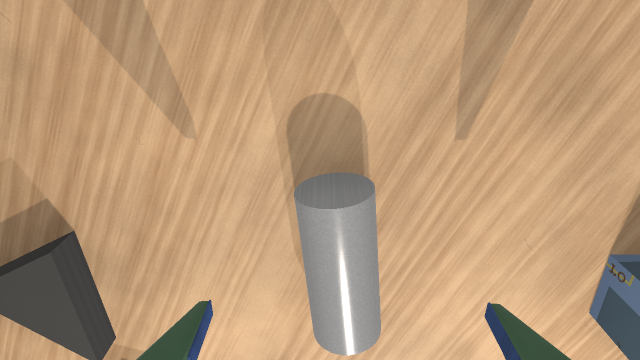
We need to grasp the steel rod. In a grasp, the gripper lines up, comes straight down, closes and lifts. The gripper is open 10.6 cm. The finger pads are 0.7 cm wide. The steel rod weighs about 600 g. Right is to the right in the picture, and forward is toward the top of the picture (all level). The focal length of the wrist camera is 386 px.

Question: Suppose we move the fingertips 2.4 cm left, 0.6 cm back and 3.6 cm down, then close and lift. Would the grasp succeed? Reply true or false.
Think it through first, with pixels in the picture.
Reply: Open fingertips: [184, 261] and [405, 262]
Their height above the table: 1.6 cm
Way in: clear.
The fingers overlap it by 1.9 cm from their tips.
Width at the pads: 3.5 cm
Once gripped, the pads press on it head-on.
Weight: about 600 g
Center of mass: [341, 264], 0.0 cm horizontally from the middle of where it's gripped
The pads can hold that.
Answer: true

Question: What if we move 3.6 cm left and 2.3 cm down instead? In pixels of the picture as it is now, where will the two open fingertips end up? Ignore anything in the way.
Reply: [145, 268] and [384, 270]

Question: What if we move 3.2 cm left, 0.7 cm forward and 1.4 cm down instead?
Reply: [141, 268] and [397, 270]

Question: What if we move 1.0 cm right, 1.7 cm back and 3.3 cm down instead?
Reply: [254, 285] and [474, 287]

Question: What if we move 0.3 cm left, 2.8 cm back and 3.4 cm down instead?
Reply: [231, 302] and [444, 304]

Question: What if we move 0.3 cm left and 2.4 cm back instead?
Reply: [212, 351] and [468, 353]

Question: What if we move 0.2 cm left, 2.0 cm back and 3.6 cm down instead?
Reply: [232, 285] and [446, 286]

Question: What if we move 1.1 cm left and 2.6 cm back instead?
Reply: [193, 354] and [447, 357]

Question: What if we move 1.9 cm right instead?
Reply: [261, 307] and [536, 309]
